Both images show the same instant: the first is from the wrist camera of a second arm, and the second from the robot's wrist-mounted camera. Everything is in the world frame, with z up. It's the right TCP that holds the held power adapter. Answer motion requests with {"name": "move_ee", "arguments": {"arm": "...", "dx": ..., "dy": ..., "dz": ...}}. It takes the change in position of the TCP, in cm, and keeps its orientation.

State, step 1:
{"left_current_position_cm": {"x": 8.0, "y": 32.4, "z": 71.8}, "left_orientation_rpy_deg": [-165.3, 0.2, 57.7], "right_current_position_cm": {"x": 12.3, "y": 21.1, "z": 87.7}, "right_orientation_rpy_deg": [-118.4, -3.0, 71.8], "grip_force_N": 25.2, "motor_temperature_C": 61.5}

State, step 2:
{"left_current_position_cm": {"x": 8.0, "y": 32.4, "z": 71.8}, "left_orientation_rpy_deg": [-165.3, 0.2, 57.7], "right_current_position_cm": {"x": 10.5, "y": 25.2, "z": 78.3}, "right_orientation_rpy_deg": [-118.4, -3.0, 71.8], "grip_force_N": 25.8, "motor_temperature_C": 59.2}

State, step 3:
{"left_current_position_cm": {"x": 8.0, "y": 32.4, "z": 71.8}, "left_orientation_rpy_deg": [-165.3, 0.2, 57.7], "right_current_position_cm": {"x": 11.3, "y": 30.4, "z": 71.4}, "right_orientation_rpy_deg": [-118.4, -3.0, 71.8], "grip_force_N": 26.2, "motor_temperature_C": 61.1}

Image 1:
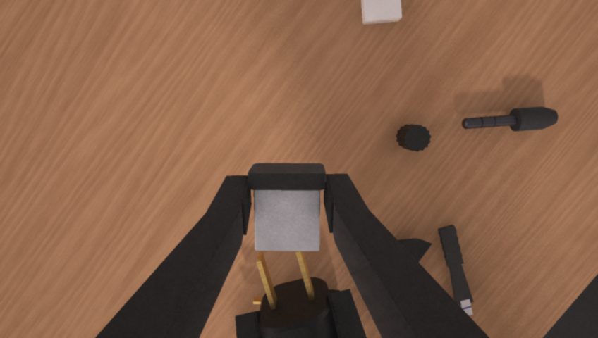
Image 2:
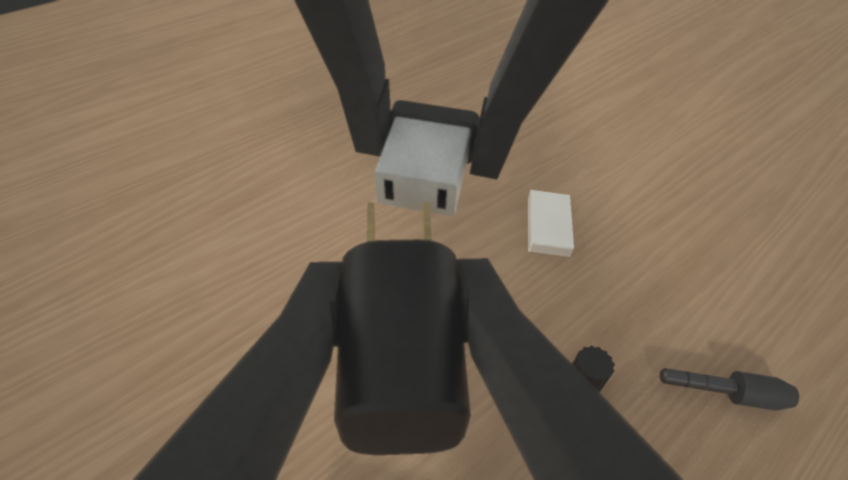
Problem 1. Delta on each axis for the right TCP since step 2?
{"x": 0.8, "y": 5.2, "z": -6.9}

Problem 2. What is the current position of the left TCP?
{"x": 8.0, "y": 32.4, "z": 71.8}
